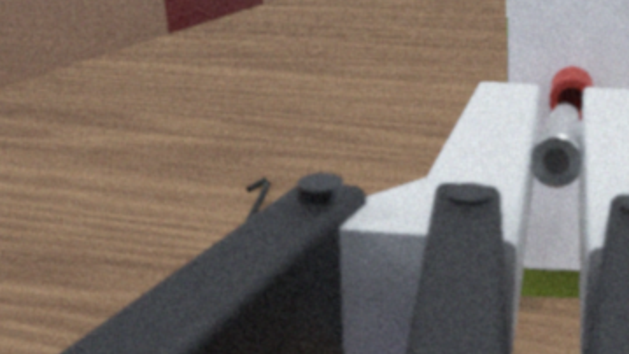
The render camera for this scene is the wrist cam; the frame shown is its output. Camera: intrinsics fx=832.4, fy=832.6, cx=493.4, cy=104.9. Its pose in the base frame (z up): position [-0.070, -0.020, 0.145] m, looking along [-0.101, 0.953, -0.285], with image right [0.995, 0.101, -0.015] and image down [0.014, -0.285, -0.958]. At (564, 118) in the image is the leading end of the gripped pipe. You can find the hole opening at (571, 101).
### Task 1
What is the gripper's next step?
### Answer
Swing the gripped pipe's back end 14° further from the camera, pivoting on its tip. Shift the gripped pipe 1.5 mm to the right and 1.8 mm further from the camera. Then push it straight in.

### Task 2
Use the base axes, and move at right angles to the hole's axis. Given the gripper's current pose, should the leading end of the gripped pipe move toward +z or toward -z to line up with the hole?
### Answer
-z

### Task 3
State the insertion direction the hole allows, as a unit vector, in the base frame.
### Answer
[0.00, 1.00, 0.00]

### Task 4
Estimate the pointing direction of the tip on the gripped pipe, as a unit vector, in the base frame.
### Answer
[-0.01, 0.97, -0.25]

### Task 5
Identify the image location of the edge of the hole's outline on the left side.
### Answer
(557, 100)

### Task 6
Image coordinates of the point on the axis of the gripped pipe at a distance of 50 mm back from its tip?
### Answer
(561, 133)

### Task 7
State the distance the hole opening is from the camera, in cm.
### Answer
22.8 cm

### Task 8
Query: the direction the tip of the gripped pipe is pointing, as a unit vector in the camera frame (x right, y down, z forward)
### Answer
[0.10, -0.04, 0.99]

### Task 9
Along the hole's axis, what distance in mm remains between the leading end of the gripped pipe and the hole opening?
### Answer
21.1 mm

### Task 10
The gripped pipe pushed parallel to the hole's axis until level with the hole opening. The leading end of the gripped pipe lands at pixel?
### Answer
(566, 94)

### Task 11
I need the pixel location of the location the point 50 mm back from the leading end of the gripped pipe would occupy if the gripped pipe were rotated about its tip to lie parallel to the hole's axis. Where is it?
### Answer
(559, 196)
